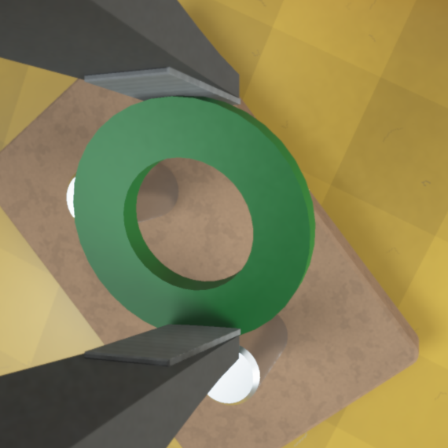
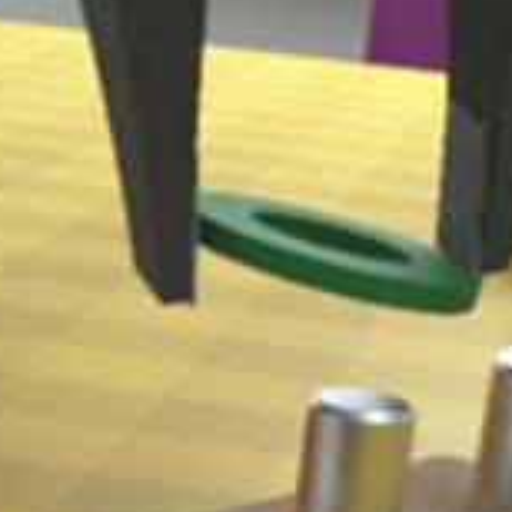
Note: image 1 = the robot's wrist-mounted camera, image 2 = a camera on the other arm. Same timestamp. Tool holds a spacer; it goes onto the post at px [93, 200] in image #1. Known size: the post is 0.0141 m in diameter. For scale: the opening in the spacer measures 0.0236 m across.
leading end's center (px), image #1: (197, 219)
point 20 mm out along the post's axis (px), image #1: (21, 212)
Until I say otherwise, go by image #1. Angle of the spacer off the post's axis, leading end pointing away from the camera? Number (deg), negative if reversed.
-3.9
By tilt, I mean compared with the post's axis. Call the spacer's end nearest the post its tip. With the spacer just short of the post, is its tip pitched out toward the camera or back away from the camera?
Out toward the camera
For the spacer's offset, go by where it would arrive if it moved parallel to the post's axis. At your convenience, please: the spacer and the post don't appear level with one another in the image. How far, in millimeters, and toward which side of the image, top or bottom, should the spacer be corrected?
Toward the top, 8.2 mm
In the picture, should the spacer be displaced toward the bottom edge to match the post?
No
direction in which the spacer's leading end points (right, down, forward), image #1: [0.20, -0.29, 0.94]
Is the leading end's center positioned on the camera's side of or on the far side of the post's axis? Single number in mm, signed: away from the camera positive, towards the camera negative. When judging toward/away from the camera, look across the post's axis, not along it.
-26.8
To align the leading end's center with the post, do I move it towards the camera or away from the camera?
away
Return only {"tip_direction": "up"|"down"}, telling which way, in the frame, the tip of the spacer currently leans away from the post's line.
{"tip_direction": "up"}
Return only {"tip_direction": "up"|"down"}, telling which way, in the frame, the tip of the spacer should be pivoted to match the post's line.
{"tip_direction": "down"}
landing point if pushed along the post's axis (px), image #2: (312, 348)
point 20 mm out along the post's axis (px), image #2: (387, 244)
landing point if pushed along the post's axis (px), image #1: (222, 210)
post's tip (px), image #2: (363, 400)
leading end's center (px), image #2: (324, 265)
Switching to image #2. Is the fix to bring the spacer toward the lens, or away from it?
Toward the lens, 26.9 mm.
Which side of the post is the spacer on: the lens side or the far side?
the far side
